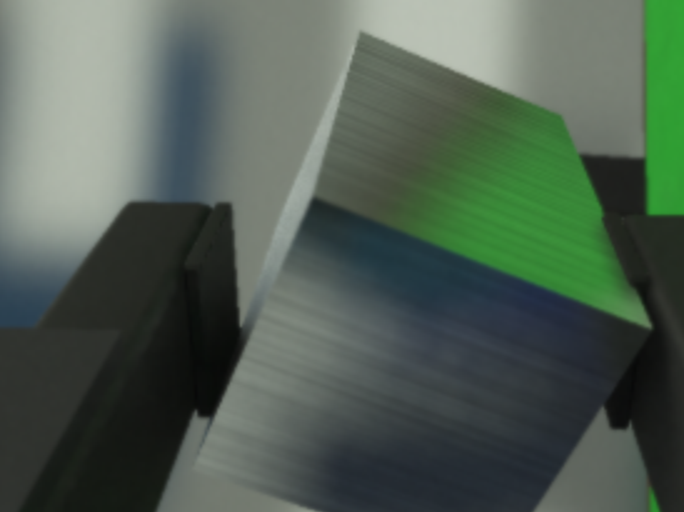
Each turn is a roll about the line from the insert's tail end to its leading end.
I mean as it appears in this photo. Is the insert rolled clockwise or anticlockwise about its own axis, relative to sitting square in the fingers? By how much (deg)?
22° clockwise
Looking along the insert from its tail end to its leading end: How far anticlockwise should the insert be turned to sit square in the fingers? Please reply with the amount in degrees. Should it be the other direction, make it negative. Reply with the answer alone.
22
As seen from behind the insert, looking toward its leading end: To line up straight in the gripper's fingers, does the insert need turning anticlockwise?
yes
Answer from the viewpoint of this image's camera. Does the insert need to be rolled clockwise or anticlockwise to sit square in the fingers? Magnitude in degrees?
22° anticlockwise
